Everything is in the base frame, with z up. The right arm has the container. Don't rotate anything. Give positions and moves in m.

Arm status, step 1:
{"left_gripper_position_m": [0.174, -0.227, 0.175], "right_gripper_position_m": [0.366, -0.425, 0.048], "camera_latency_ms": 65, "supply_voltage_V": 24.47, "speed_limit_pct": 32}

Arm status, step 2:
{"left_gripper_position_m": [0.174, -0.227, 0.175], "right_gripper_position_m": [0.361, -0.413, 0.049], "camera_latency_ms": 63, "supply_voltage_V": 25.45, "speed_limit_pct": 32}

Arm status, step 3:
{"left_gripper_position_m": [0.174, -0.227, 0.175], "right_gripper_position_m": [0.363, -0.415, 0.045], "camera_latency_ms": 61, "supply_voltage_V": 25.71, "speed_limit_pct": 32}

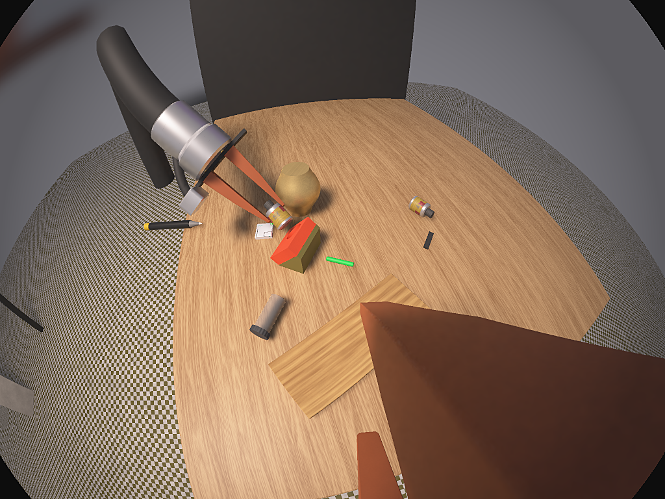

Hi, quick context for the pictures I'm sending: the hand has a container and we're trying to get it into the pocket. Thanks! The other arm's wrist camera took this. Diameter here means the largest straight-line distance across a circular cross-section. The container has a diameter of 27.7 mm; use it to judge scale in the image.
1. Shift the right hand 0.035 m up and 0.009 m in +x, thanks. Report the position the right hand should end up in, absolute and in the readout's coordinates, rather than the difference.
[0.372, -0.415, 0.080]

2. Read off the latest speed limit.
32%
